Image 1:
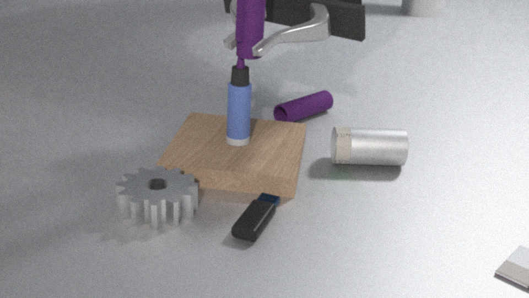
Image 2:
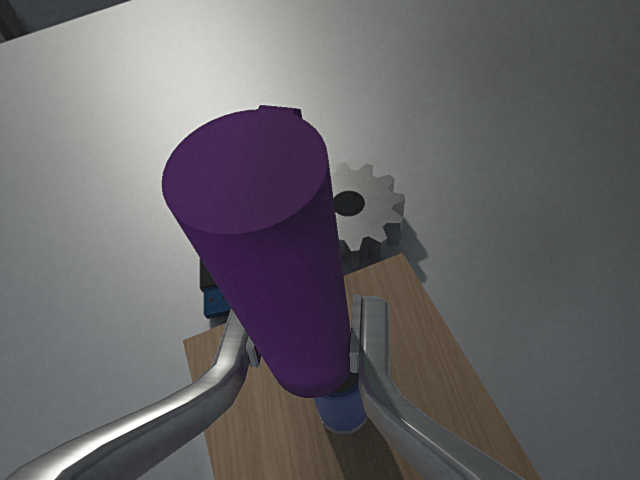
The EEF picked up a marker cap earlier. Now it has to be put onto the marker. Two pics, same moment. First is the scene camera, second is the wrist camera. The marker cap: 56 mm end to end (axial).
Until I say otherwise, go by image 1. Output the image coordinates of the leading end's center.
[249, 55]

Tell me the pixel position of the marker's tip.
[240, 56]

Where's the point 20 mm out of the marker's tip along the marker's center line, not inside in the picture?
[242, 25]

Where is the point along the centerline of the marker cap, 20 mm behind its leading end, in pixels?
[250, 25]

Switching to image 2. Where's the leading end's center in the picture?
[311, 355]

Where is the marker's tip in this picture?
[331, 338]

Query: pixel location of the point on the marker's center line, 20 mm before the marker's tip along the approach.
[323, 295]

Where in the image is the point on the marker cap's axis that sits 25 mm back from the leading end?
[292, 301]

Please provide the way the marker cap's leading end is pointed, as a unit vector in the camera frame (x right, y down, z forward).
[0.11, 0.56, 0.82]

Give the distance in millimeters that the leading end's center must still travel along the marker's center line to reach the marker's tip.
0.3 mm

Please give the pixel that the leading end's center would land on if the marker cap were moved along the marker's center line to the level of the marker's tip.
[312, 356]

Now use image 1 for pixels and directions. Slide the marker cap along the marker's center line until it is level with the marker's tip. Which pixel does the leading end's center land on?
[249, 56]

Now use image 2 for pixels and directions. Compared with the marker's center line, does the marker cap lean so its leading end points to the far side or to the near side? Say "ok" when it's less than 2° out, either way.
ok

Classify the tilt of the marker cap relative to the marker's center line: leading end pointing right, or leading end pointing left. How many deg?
1° right

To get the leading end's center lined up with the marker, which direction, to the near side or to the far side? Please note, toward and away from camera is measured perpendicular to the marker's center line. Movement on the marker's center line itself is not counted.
Far side

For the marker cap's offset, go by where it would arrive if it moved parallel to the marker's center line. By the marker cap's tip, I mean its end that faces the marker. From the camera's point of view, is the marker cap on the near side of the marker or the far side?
The near side.

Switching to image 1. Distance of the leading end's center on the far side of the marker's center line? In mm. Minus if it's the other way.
1.2

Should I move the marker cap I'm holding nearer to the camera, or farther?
I should move it nearer.
